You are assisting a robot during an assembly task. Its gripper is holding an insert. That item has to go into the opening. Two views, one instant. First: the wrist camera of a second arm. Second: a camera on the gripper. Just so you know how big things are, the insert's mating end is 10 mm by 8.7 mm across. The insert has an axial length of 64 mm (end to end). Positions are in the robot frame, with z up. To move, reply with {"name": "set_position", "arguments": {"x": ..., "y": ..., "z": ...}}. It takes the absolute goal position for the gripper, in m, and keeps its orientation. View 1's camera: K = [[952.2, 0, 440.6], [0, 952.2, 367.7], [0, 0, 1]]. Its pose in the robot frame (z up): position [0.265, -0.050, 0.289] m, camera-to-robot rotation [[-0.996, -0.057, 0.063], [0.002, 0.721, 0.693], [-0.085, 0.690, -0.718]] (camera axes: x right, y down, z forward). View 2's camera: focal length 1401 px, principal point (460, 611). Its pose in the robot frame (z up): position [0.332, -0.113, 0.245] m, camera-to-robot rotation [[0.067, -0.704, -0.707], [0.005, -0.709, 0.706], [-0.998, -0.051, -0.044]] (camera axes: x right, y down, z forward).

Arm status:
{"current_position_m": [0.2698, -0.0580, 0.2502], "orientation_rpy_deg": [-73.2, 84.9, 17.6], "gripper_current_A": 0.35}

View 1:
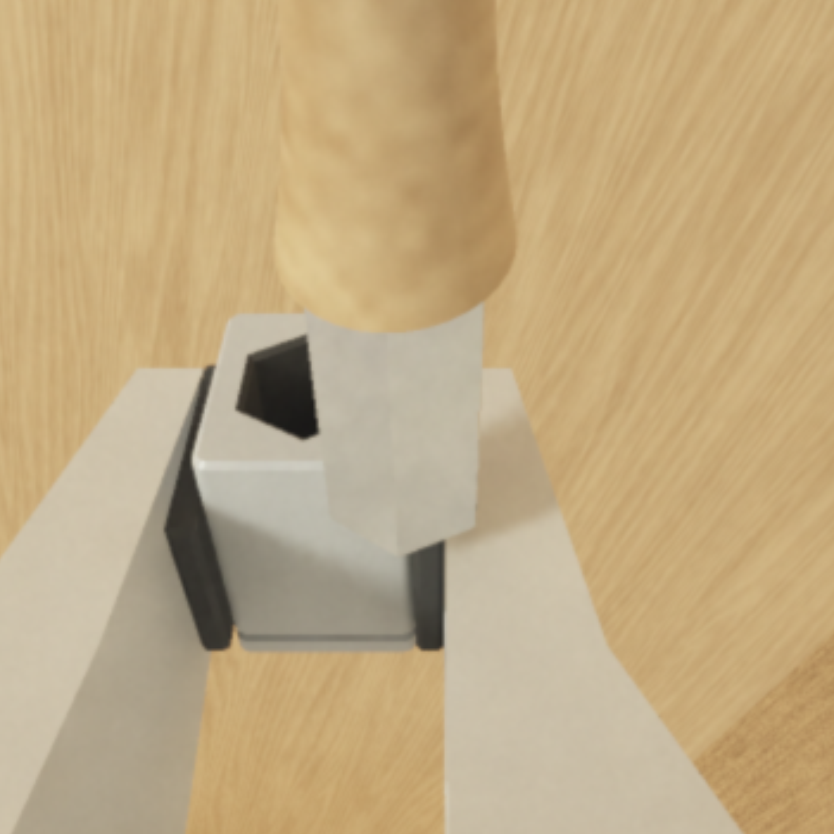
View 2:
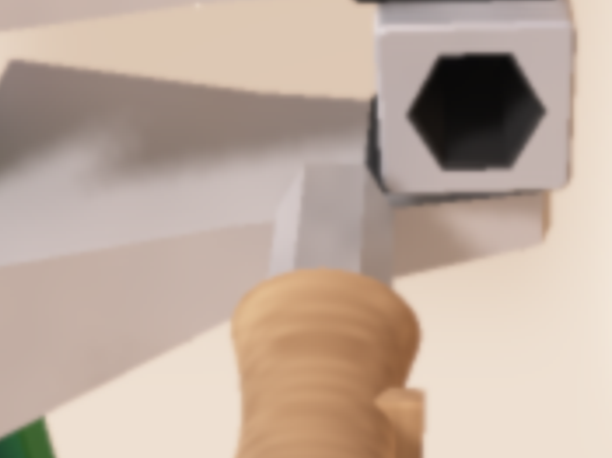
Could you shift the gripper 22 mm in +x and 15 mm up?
{"name": "set_position", "arguments": {"x": 0.2918, "y": -0.0580, "z": 0.2652}}
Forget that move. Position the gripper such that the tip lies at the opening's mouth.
{"name": "set_position", "arguments": {"x": 0.2781, "y": -0.0559, "z": 0.2387}}
